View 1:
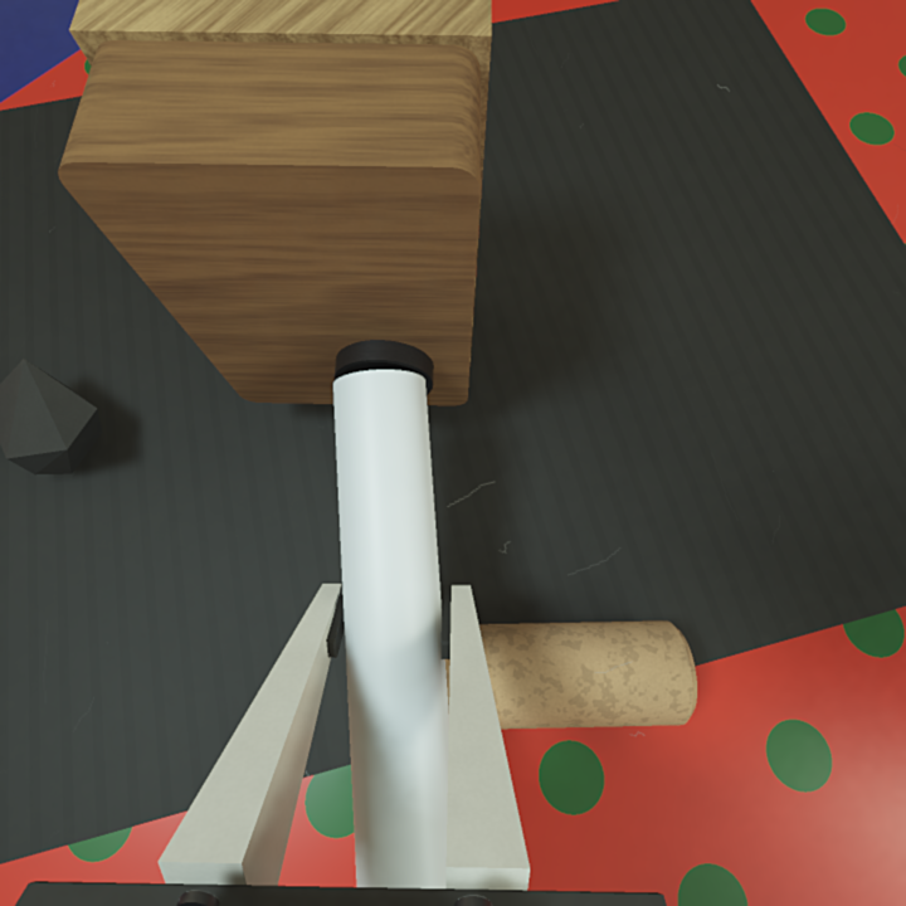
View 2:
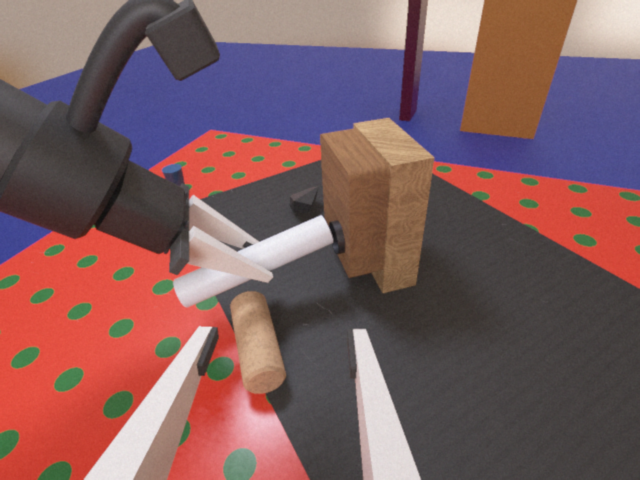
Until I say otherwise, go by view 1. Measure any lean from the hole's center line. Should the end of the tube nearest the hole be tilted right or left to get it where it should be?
right

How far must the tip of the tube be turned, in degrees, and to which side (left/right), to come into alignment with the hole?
7 degrees, right

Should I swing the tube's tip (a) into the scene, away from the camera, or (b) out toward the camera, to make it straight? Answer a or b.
a

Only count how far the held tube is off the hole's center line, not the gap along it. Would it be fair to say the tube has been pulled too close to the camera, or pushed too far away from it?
pulled

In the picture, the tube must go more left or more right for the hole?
More right

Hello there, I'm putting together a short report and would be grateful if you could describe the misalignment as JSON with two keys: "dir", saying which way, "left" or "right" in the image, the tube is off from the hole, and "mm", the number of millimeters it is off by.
{"dir": "left", "mm": 1.1}

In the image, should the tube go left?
No
